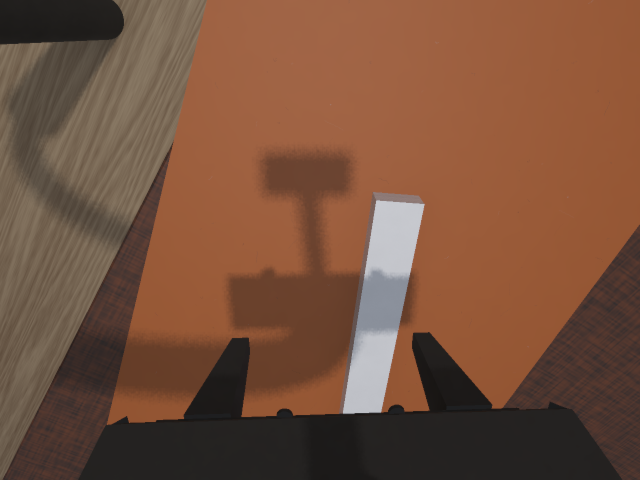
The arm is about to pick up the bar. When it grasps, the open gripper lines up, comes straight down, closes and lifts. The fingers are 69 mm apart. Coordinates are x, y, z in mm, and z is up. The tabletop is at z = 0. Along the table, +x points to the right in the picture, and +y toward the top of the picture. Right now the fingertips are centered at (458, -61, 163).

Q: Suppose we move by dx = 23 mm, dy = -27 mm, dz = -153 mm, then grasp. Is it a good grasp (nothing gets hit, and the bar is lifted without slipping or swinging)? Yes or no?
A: No

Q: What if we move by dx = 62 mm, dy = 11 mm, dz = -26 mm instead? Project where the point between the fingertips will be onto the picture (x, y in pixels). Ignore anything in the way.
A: (460, 284)

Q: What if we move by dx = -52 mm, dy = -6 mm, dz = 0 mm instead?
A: (209, 356)
